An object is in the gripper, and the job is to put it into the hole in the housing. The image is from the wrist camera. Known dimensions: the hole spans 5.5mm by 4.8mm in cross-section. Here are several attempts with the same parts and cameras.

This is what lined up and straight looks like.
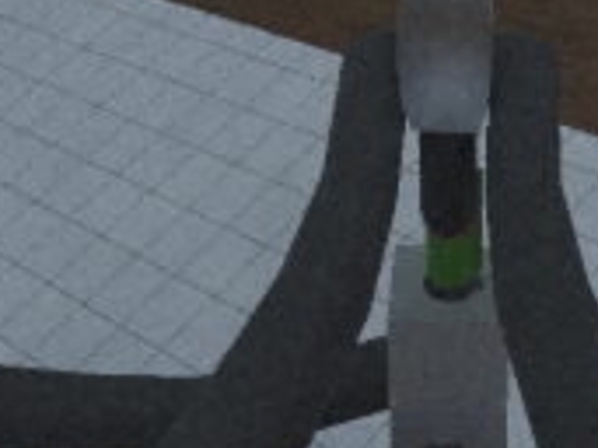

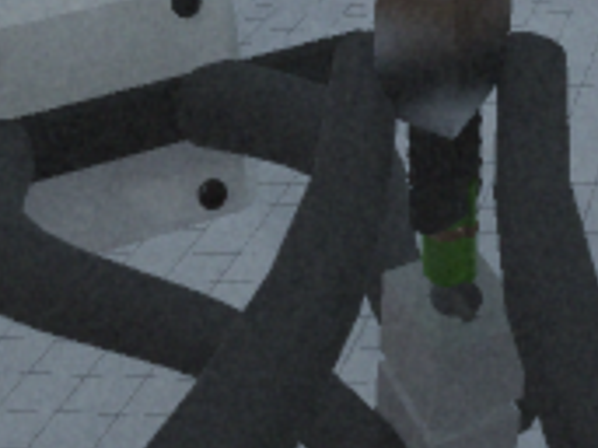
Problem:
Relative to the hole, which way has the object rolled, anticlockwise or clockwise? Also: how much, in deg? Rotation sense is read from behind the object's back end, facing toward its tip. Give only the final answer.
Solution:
33° anticlockwise

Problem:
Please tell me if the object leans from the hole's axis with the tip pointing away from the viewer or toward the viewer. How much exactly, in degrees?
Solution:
0°
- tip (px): (446, 269)

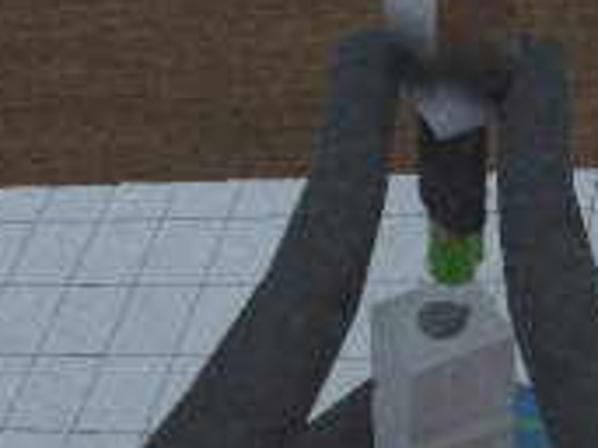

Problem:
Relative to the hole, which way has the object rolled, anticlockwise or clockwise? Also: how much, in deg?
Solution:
0°

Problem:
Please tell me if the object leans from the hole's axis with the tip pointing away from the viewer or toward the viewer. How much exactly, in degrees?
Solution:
0°
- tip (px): (452, 269)

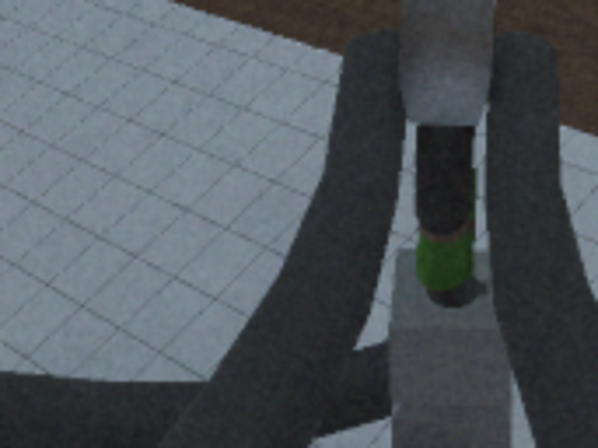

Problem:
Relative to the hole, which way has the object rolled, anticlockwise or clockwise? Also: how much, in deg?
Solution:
1° clockwise

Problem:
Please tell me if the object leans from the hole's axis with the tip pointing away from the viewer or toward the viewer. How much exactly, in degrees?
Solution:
4° toward
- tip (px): (440, 274)

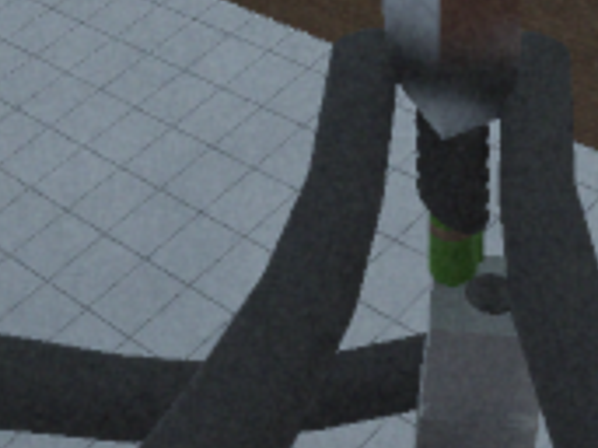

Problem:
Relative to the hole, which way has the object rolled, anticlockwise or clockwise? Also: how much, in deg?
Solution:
31° anticlockwise

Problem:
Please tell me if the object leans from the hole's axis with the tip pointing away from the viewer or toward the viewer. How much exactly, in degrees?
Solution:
0°
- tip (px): (453, 269)

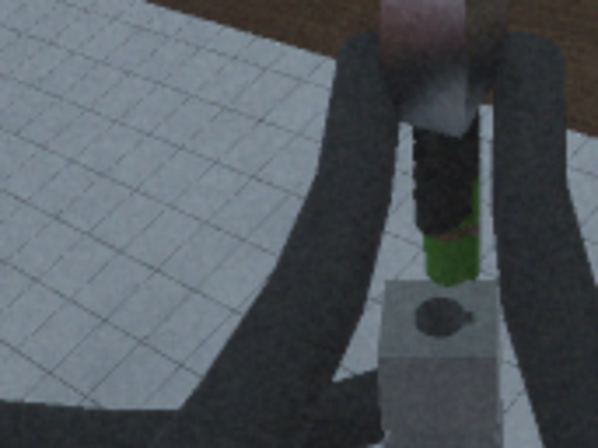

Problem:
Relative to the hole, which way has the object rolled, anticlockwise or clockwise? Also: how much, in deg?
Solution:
19° clockwise

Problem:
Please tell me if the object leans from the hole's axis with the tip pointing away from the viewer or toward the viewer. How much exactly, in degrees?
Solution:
0°
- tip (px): (448, 269)

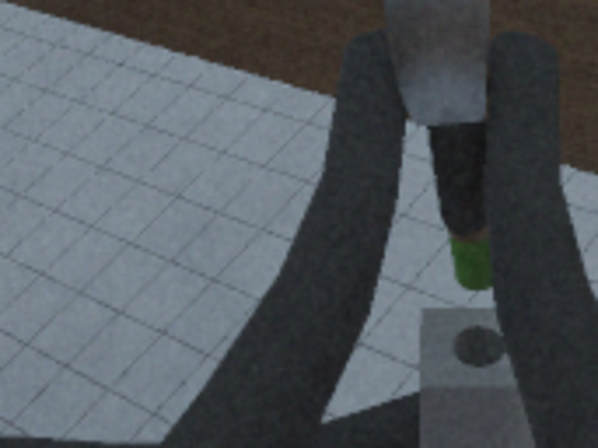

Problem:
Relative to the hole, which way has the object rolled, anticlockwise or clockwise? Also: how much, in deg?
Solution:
3° clockwise

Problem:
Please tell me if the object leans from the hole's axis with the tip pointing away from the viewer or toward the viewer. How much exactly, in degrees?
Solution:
4° toward
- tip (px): (480, 275)

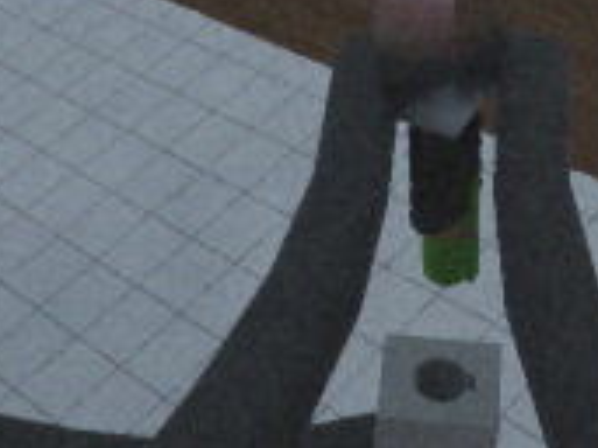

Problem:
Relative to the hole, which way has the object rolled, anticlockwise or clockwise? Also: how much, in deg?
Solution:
25° clockwise

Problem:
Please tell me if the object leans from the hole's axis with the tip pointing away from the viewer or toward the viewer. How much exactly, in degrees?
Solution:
1° toward
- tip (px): (446, 269)
